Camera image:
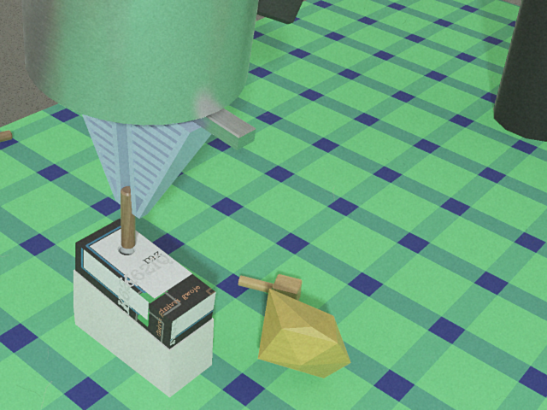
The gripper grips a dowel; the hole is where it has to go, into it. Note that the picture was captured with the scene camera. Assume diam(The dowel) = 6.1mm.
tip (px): (128, 245)
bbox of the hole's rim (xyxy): [119, 244, 134, 254]
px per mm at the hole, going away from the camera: 1.6

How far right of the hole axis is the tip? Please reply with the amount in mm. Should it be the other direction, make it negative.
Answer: 0.6
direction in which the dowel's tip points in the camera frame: [-0.11, 0.74, 0.66]
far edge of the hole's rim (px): (126, 244)
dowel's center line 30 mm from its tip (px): (128, 192)

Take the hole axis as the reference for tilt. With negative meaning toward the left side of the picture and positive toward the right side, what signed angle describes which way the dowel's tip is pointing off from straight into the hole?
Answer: +2°

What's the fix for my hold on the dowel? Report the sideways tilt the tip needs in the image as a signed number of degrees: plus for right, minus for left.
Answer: -2°

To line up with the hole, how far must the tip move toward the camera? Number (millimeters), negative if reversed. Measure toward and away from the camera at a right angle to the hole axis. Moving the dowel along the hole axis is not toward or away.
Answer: -0.2
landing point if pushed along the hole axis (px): (127, 249)
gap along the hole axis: 2.5 mm
